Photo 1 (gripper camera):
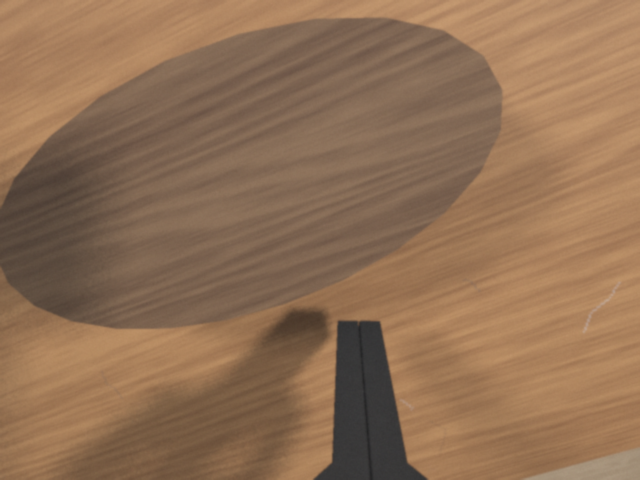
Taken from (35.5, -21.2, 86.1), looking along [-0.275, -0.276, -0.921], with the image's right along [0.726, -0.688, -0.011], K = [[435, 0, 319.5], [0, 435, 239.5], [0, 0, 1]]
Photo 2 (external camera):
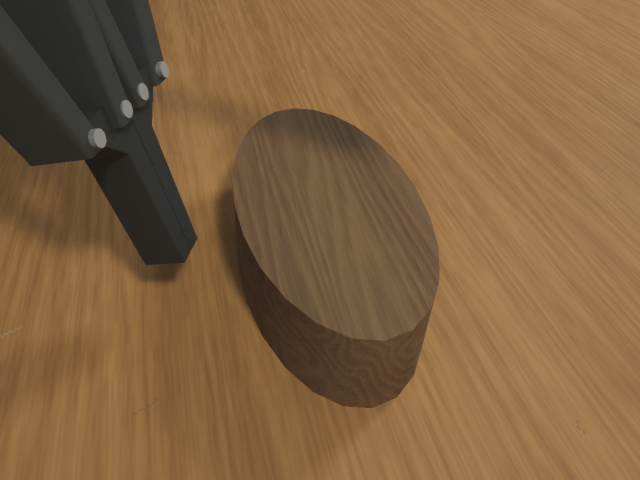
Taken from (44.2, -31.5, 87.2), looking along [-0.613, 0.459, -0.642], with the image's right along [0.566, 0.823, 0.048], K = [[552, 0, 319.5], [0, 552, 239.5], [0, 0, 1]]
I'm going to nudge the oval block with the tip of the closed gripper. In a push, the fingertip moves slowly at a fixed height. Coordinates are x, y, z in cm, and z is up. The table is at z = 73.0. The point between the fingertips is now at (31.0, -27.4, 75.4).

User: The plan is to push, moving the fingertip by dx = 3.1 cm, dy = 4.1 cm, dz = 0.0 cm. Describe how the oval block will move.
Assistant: It slides, and turns counterclockwise by about 30° (seen from above).

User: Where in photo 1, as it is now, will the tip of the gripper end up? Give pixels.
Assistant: (343, 164)
